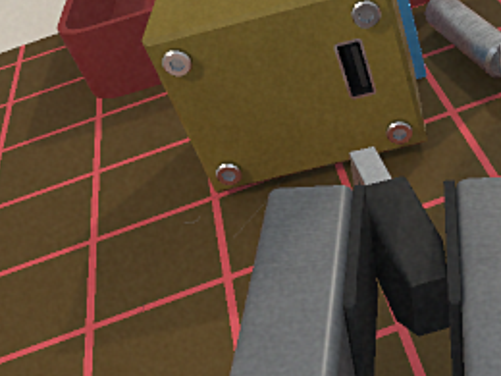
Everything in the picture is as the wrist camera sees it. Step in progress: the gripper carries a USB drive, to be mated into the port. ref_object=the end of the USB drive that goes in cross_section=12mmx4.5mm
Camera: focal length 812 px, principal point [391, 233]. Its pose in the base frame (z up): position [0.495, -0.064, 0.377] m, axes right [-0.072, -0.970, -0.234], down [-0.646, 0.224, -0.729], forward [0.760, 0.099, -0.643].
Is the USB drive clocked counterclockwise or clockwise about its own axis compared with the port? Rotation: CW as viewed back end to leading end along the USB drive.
clockwise

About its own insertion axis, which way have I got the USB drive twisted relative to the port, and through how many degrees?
Clockwise, through 8.7 degrees.

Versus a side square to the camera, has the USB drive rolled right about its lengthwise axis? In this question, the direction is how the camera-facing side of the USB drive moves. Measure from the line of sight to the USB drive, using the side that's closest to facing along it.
yes

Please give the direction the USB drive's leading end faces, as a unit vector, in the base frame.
[0.97, 0.23, 0.00]

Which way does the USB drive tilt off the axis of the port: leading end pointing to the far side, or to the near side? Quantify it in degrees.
far side, 2.6 deg

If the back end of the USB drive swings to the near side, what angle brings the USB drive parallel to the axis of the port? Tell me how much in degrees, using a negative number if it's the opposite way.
-2.6
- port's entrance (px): [355, 69]
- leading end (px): [365, 177]
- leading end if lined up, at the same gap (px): [363, 172]

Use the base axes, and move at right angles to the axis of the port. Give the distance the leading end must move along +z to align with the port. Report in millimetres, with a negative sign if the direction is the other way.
+1.2
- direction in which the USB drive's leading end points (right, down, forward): [-0.29, -0.58, 0.76]
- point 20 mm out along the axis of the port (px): [359, 122]

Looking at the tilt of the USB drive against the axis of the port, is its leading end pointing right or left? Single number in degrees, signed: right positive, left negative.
-13.1

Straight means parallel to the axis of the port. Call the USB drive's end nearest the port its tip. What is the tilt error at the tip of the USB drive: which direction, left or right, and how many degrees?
Left, 13.1°
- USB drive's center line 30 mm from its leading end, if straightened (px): [375, 299]

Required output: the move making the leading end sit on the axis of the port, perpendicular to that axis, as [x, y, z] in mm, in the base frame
[0.0, 0.0, 1.2]
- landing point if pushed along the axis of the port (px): [357, 74]

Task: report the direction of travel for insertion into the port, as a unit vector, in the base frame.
[1.00, 0.00, 0.00]
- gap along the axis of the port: 35.9 mm
